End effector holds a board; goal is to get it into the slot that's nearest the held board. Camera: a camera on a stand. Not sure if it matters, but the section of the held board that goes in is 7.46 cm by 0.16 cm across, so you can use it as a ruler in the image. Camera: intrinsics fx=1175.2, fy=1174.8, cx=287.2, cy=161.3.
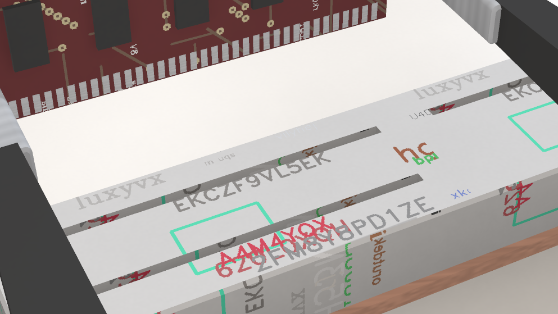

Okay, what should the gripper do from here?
It's lined up and straight, so slide it straight in.
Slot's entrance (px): (207, 185)
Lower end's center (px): (199, 66)
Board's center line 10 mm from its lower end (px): (196, 18)
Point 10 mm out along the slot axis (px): (204, 145)
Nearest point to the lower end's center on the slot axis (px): (198, 67)
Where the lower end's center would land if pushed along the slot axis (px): (207, 184)
